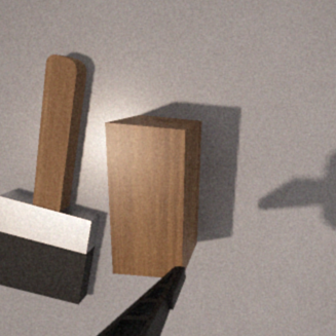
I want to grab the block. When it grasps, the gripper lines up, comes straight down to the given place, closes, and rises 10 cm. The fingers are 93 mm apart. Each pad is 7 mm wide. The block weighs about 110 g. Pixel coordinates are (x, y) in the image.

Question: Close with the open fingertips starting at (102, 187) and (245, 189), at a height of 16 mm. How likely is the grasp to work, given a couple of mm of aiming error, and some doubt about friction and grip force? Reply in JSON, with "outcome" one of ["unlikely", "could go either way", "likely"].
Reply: {"outcome": "likely"}
